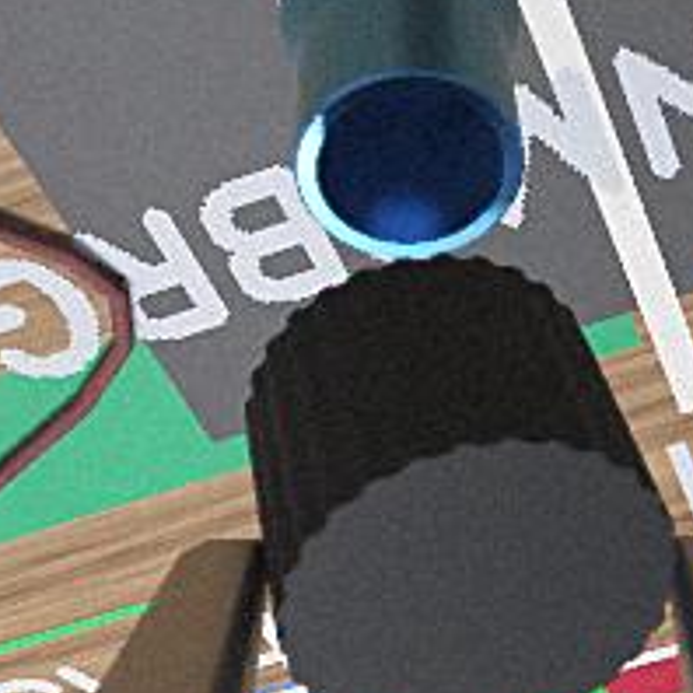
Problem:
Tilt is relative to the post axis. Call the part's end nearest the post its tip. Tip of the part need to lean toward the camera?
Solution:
Yes
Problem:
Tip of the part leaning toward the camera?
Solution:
No
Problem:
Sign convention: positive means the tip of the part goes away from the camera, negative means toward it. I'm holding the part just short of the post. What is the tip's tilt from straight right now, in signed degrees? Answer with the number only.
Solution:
6
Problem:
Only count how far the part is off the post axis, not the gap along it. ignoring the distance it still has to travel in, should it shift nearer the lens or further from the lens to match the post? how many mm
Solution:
nearer the lens, 4.2 mm
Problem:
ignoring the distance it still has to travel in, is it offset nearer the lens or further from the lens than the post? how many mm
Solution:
further from the lens, 4.2 mm
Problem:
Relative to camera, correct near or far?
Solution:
Near
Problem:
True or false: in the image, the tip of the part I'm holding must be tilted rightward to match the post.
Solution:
True
